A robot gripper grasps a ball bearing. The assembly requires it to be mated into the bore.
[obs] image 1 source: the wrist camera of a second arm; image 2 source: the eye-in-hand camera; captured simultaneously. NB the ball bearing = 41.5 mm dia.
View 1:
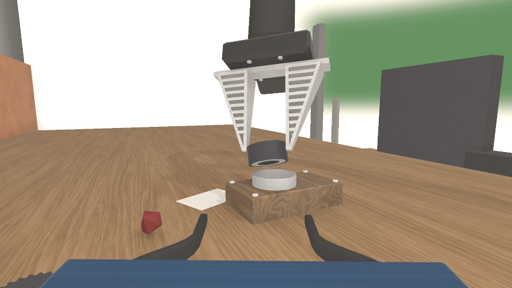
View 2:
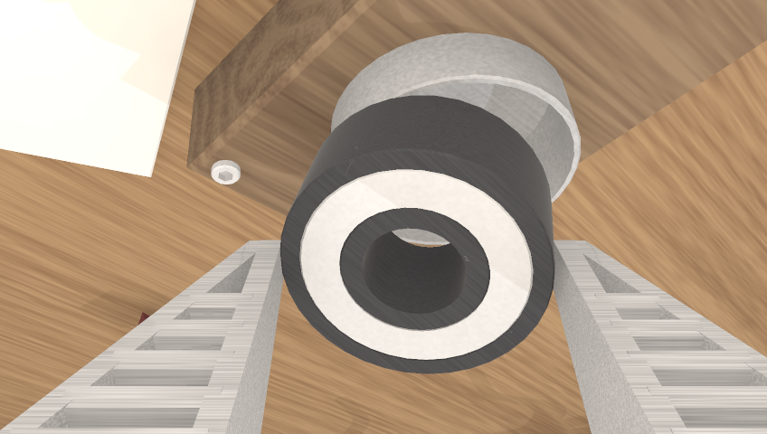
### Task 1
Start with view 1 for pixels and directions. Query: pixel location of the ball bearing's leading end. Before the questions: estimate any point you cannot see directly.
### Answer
x=268, y=162
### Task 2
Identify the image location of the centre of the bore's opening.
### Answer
x=274, y=173
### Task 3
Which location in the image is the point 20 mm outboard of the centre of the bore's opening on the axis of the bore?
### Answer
x=274, y=154
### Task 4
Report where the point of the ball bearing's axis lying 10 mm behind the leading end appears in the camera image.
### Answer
x=267, y=153
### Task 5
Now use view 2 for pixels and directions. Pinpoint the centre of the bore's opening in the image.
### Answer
x=457, y=171
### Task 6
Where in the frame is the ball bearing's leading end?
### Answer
x=426, y=208
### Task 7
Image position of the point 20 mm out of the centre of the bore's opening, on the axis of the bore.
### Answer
x=473, y=261
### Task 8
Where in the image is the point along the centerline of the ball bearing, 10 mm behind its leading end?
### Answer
x=420, y=241
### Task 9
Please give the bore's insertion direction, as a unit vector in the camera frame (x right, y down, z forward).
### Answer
[-0.07, -0.78, 0.62]
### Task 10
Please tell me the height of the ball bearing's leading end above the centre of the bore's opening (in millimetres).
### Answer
10.3 mm
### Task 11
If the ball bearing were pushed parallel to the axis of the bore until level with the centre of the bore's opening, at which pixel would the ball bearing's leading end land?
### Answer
x=420, y=164
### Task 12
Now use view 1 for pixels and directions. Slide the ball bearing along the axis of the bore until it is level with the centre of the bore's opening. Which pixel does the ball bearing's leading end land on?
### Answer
x=268, y=172
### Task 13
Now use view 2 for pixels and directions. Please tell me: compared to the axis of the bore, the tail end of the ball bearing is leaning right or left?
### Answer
Left
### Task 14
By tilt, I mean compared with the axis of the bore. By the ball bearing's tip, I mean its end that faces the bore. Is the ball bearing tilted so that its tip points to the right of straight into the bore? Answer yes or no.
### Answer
yes
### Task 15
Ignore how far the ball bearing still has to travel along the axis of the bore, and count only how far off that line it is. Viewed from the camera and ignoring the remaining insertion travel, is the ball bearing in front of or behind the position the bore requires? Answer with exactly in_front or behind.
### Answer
in_front
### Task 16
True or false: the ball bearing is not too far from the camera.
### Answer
True
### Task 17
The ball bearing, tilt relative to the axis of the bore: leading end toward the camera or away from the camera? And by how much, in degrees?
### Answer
Away, 20.9°
